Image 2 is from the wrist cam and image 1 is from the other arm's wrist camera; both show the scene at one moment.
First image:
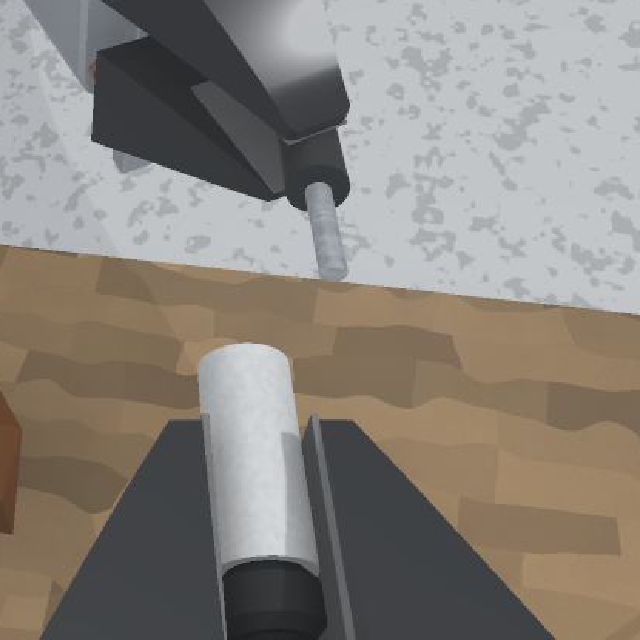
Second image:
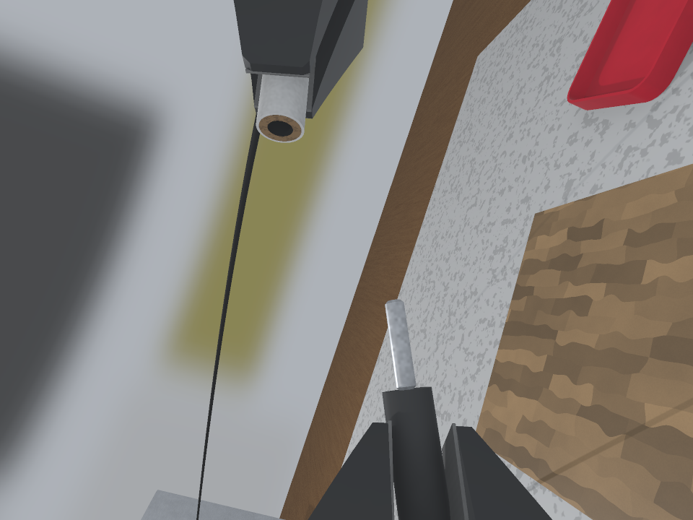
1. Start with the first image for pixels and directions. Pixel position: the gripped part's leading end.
(334, 275)

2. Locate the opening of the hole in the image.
(243, 366)

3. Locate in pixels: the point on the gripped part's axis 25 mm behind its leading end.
(312, 160)

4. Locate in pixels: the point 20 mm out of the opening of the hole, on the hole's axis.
(225, 206)

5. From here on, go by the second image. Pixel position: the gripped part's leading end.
(393, 300)

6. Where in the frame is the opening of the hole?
(280, 128)

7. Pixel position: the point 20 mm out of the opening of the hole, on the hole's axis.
(269, 227)

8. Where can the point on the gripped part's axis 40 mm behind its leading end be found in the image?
(424, 511)

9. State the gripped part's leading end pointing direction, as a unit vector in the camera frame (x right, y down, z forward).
[-0.12, -0.96, 0.24]

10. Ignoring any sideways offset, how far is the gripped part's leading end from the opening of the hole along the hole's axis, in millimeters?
27 mm

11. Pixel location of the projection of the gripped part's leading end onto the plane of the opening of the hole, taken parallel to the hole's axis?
(395, 184)

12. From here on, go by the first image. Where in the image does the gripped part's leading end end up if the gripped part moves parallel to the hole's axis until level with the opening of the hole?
(373, 470)

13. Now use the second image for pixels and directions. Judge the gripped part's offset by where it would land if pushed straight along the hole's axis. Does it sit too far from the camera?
Yes.

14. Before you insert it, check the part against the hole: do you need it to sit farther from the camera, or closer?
Closer

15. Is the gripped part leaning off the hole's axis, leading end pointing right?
No

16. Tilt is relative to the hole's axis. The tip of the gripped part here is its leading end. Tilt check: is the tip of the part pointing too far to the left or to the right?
left

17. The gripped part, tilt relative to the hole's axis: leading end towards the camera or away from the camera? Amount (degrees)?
Towards, 3°

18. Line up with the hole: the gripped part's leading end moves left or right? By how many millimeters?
Left, 24 mm

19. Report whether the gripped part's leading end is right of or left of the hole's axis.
Right

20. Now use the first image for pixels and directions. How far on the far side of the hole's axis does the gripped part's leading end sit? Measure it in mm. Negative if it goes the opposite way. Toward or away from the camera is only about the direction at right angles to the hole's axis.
28

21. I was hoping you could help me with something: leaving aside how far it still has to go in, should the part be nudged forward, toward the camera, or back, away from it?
forward

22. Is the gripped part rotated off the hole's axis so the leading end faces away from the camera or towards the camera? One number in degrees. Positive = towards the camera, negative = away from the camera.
10

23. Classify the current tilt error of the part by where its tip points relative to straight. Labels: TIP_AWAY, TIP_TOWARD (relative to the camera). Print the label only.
TIP_TOWARD
